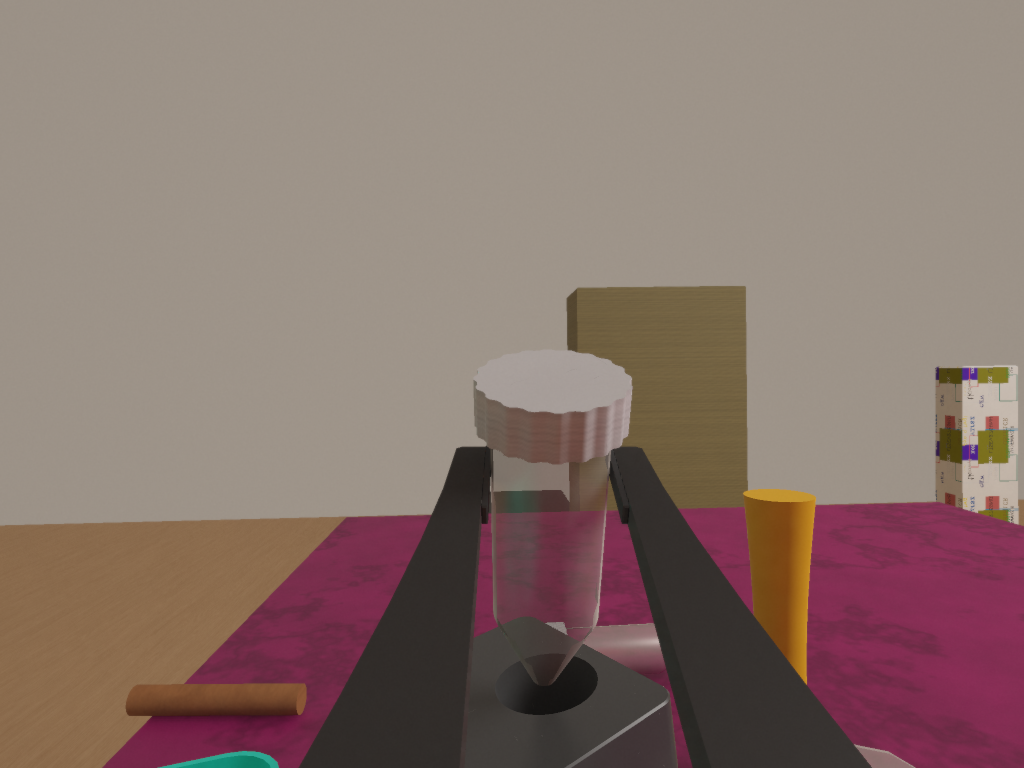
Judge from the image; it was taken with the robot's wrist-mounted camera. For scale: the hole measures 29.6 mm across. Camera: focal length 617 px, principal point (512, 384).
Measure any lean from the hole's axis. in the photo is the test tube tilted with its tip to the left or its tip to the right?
left
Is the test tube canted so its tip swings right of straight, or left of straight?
Left
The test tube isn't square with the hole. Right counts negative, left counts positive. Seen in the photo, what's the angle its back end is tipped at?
-7°
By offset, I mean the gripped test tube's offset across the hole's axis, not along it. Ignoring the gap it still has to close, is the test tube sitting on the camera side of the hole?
Yes
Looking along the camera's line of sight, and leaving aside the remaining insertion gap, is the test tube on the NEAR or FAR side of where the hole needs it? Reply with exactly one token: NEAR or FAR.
NEAR
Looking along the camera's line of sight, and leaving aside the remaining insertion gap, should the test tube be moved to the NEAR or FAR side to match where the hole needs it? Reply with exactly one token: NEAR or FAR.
FAR
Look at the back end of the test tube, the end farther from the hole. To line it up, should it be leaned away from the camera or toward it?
Away
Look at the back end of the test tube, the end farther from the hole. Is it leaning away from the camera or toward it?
Toward it
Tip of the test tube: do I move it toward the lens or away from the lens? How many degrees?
Toward the lens, 19°
